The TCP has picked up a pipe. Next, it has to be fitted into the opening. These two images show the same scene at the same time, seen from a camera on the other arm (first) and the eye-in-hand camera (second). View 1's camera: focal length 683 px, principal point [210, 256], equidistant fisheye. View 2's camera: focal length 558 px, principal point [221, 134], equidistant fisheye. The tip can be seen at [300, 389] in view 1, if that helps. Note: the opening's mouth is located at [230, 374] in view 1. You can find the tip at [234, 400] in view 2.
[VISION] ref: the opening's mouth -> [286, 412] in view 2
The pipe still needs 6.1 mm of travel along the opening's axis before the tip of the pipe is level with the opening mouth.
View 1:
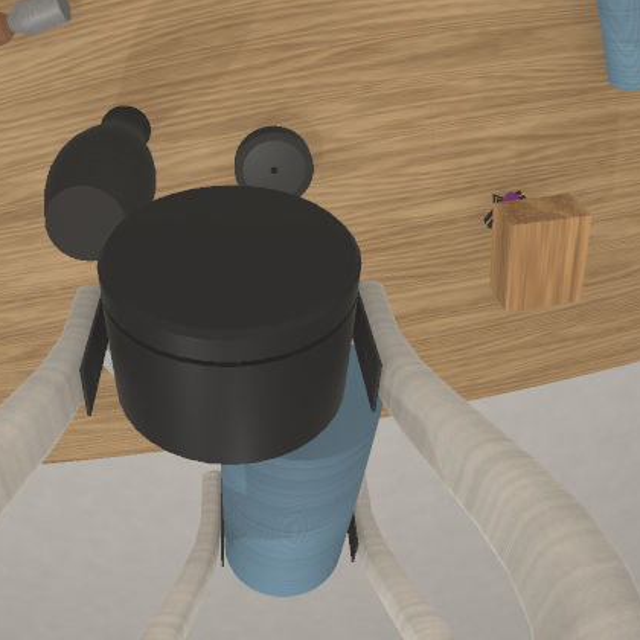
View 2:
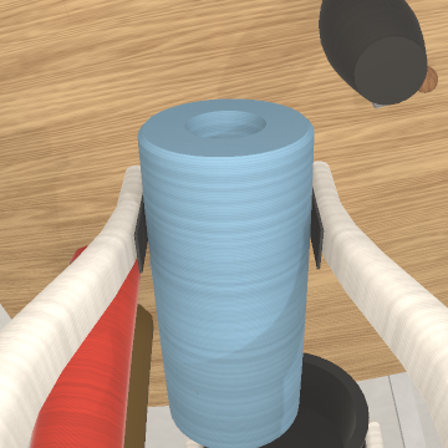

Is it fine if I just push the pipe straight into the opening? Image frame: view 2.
Not yet. Tilt the pipe's back end 7 degrees toward the viewer, pivoting on its tip. Move the pipe 16 mm to the right. Then slide it straight in.
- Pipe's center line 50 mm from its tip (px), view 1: [289, 494]
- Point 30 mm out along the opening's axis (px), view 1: [231, 459]
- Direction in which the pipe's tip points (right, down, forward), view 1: [-0.04, -0.75, -0.66]
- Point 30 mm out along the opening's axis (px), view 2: [293, 350]
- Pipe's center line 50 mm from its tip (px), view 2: [229, 262]
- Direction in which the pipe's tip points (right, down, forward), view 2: [0.03, 0.93, 0.36]
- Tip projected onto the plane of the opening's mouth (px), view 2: [234, 411]
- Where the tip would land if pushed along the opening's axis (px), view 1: [302, 369]
